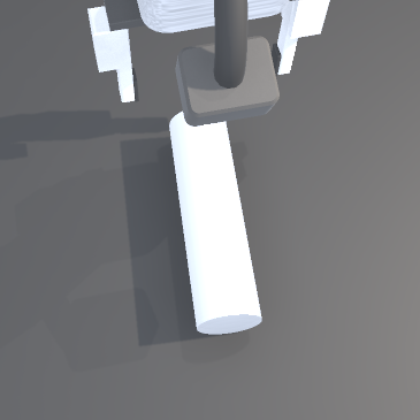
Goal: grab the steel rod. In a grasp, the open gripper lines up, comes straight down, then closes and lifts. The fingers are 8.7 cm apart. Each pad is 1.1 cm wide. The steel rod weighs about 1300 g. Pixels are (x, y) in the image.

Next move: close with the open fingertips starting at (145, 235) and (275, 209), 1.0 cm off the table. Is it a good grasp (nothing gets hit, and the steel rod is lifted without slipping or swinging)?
Yes
